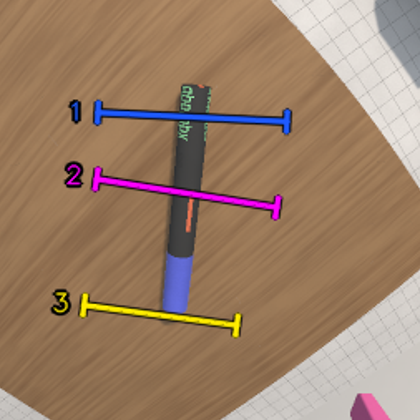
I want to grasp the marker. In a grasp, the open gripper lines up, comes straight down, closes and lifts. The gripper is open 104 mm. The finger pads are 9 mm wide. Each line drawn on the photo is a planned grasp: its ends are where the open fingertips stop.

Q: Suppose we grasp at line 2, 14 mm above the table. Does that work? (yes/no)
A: no
